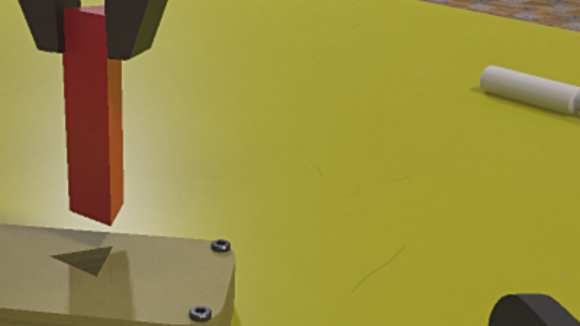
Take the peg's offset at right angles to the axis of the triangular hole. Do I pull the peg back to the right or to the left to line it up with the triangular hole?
left
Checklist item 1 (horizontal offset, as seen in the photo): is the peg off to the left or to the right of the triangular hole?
Right
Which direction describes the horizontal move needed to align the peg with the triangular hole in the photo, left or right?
Left
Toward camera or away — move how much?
14.0 mm toward the camera.
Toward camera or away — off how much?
14.0 mm away from the camera.
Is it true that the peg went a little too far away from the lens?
Yes
